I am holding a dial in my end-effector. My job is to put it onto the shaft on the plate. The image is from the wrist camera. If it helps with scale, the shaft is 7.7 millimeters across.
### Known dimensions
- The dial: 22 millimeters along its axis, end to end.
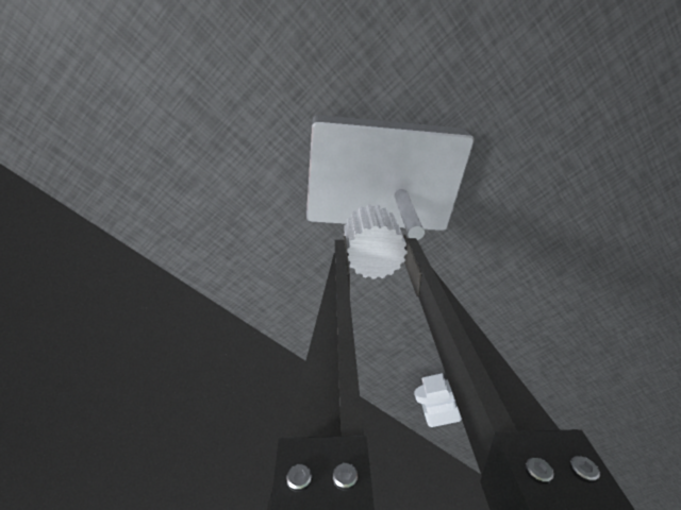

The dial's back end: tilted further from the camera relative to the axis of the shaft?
no

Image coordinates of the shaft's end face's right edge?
(424, 230)

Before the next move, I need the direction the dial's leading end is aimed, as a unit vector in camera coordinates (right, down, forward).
[-0.02, -0.49, 0.87]

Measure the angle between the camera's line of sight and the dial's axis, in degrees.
26 deg

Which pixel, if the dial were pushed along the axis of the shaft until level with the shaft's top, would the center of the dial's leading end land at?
(369, 224)

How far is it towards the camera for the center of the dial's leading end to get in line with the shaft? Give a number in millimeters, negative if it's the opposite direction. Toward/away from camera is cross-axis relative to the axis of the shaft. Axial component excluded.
-12

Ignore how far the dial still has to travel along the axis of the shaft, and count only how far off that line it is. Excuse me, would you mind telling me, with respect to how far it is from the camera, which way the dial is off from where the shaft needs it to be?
Too near the camera

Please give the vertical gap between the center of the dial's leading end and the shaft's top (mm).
4 mm

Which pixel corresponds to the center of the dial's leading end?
(370, 229)

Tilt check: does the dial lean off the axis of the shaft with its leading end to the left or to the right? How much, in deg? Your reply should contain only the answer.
left, 1 deg

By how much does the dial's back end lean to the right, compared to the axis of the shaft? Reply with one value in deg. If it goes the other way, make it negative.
1

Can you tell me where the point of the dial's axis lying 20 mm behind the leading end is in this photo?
(376, 250)

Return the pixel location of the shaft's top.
(416, 233)
